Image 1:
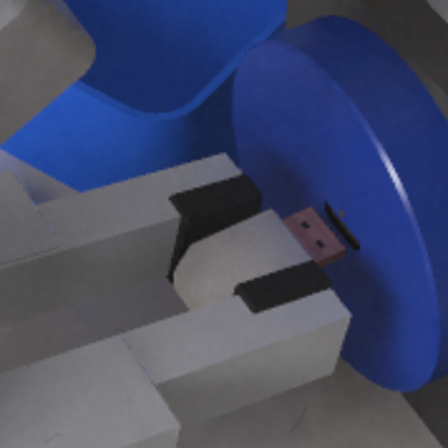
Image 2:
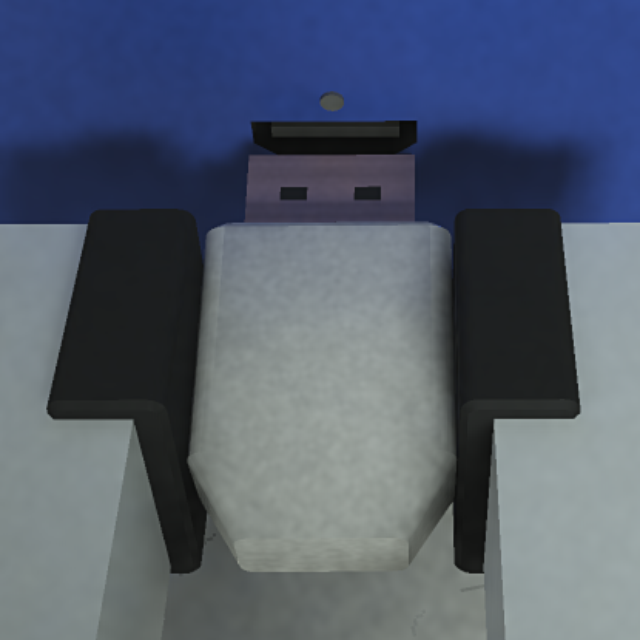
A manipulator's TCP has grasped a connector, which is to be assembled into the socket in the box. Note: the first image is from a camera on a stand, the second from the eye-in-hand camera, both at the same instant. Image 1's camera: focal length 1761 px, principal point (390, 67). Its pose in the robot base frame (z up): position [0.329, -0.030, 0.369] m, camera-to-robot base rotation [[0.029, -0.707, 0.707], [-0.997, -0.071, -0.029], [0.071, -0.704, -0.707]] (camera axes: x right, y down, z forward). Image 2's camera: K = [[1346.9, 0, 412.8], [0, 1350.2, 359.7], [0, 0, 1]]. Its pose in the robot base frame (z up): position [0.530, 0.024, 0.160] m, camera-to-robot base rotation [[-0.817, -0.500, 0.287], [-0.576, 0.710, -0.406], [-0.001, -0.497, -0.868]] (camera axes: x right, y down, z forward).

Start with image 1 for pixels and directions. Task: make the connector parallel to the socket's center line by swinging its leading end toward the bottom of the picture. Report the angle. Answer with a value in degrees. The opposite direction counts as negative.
0

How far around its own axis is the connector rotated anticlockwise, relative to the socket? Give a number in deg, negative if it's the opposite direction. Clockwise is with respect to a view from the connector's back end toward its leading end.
0
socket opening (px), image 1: (341, 227)
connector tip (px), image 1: (328, 233)
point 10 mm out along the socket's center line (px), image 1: (303, 245)
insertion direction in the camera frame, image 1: [0.83, -0.35, 0.43]
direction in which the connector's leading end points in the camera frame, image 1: [0.83, -0.35, 0.44]
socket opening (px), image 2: (335, 139)
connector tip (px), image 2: (333, 169)
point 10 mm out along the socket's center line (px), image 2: (332, 233)
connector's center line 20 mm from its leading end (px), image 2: (327, 372)
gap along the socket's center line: 3.4 mm
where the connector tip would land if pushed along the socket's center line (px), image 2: (334, 138)
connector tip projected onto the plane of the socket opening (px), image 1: (341, 227)

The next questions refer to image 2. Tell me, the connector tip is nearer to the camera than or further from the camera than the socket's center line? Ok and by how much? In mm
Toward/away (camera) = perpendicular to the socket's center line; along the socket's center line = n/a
0.1 mm nearer

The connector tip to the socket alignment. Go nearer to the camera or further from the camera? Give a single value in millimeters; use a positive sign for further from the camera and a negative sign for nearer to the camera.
+0.1
